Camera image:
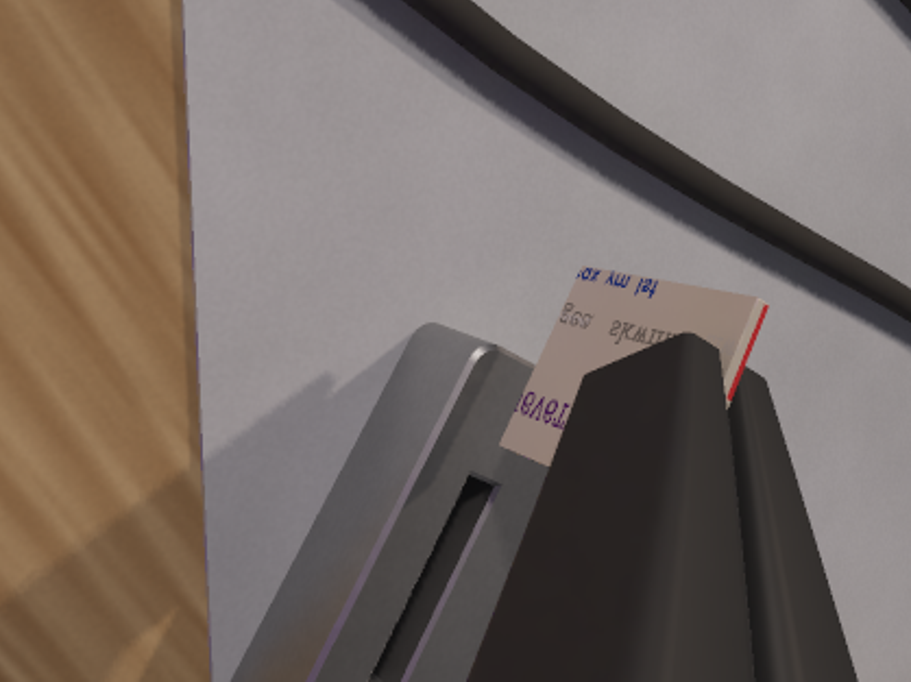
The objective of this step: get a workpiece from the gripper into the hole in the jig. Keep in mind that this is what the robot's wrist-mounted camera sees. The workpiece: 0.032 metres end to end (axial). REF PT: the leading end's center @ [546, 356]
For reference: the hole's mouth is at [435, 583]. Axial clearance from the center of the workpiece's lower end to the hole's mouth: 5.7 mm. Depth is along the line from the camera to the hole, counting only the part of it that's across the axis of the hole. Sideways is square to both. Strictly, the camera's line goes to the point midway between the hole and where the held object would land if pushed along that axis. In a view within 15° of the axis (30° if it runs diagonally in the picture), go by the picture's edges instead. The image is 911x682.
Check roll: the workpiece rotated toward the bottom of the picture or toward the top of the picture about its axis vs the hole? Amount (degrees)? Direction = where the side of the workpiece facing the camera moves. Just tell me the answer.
0°
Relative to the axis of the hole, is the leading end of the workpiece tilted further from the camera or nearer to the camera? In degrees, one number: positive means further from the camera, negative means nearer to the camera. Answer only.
+1
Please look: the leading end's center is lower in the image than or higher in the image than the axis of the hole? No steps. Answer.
higher
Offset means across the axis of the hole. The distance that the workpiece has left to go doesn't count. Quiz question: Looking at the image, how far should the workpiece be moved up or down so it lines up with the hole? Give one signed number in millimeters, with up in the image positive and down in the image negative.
-29.7 mm
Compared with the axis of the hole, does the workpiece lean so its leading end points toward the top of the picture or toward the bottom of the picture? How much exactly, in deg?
down, 2°
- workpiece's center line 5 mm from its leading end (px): [570, 362]
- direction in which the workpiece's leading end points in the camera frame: [-0.65, -0.02, 0.76]
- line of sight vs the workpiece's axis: 36°
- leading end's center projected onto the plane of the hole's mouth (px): [521, 347]
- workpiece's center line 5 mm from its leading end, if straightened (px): [570, 364]
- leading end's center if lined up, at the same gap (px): [458, 600]
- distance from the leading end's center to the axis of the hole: 30.2 mm
